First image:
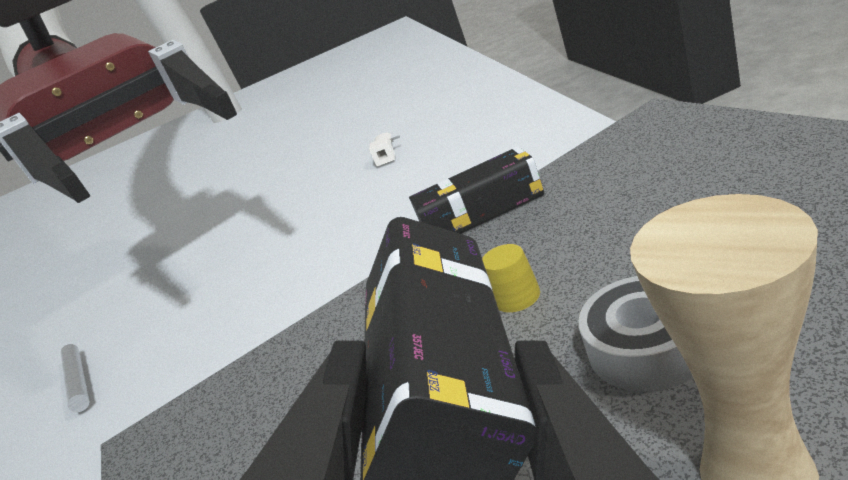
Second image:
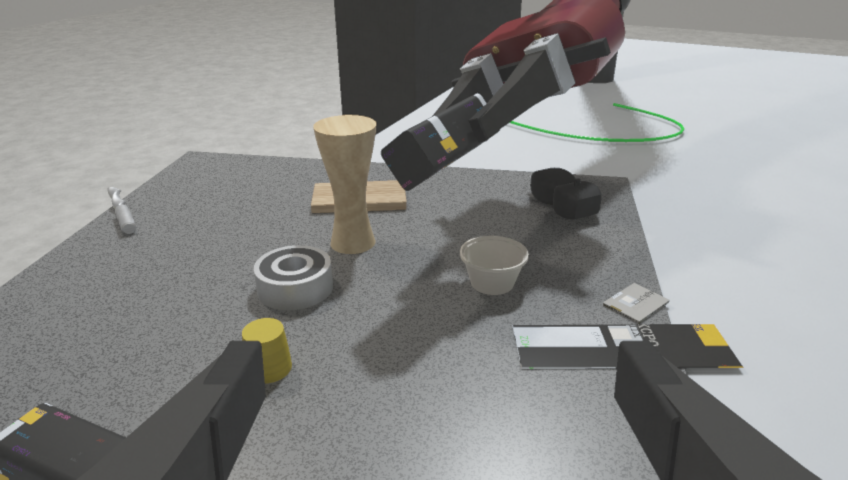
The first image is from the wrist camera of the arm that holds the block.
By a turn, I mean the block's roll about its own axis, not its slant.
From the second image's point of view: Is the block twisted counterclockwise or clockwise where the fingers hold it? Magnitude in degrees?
19.9° counterclockwise
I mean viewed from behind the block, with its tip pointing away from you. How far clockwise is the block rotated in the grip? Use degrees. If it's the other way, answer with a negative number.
19.9
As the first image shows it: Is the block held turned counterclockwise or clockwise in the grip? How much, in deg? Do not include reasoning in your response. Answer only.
19.9° clockwise
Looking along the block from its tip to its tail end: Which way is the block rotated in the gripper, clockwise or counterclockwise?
counterclockwise
